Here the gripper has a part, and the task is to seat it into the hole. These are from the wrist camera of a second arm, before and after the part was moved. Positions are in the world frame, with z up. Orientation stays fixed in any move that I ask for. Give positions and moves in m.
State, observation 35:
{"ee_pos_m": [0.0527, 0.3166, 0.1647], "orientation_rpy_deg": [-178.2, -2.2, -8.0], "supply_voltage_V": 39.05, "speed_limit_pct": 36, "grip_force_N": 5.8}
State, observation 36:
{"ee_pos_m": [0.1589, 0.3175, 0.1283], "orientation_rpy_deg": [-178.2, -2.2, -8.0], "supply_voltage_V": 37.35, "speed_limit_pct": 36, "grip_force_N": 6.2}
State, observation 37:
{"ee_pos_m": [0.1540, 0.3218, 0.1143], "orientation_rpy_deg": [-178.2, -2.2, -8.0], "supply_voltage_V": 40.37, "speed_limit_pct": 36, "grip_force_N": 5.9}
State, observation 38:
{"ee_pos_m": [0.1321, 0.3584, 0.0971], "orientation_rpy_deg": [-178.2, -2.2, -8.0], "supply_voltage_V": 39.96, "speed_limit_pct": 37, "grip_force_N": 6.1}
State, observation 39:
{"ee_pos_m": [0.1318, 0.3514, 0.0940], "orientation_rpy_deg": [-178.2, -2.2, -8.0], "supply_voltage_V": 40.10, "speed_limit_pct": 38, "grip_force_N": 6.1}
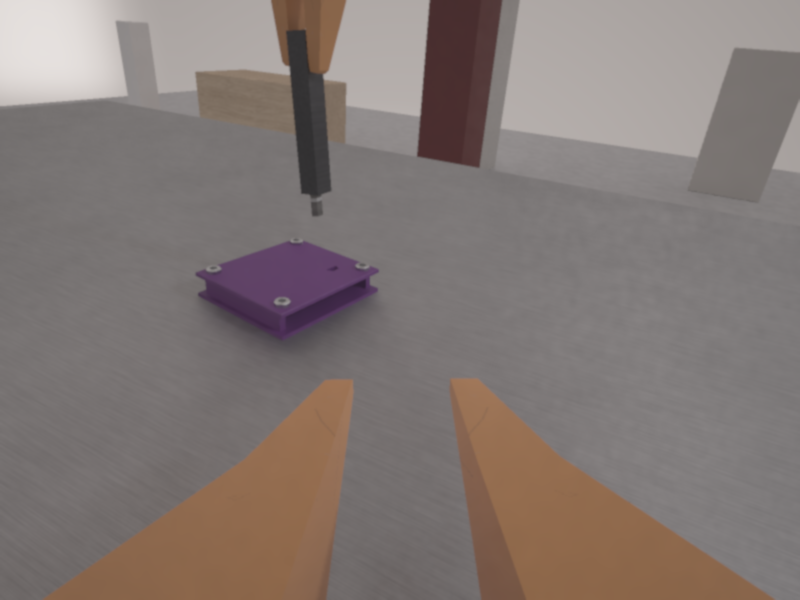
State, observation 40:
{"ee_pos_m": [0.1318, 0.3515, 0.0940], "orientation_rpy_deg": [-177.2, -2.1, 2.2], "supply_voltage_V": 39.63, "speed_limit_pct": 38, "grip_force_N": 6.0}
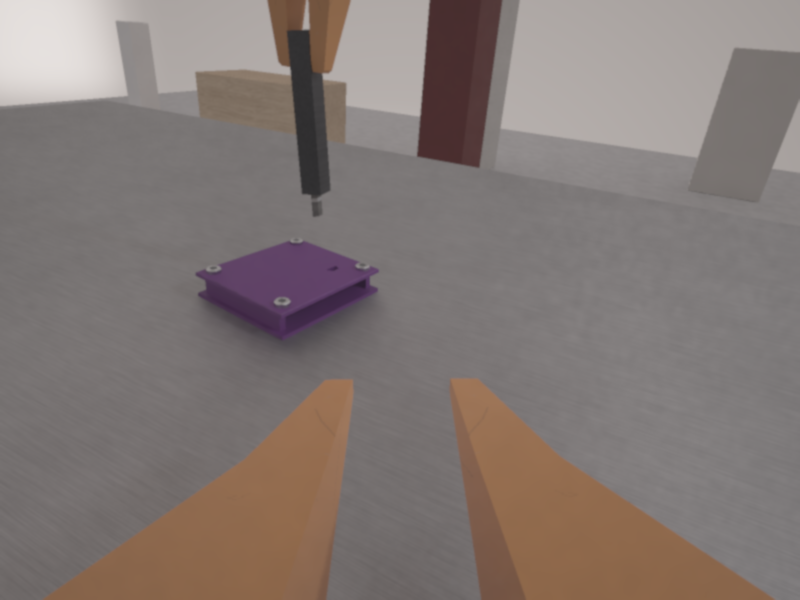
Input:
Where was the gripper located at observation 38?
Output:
[0.1321, 0.3584, 0.0971]
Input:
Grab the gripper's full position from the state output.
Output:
[0.1318, 0.3515, 0.0940]
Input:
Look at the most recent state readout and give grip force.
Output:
6.0 N
